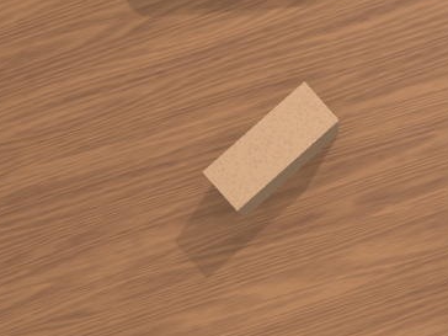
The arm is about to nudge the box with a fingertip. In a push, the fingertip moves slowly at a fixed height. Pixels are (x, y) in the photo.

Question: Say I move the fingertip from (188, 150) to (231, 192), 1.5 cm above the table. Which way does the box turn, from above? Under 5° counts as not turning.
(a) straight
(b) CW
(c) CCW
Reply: c
